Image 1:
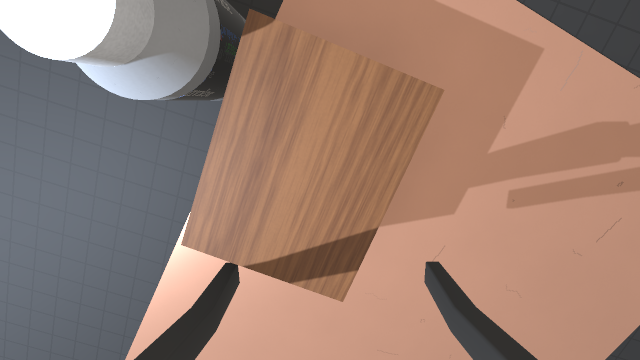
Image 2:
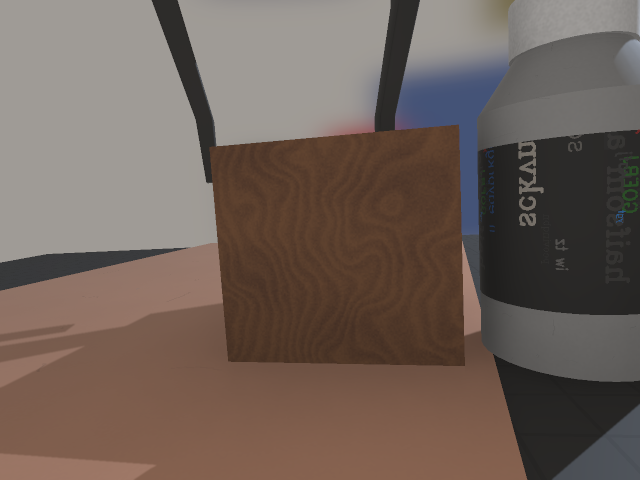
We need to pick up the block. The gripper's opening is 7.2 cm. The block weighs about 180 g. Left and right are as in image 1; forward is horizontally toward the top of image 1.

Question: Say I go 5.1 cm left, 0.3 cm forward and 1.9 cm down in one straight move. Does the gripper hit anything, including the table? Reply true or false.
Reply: true
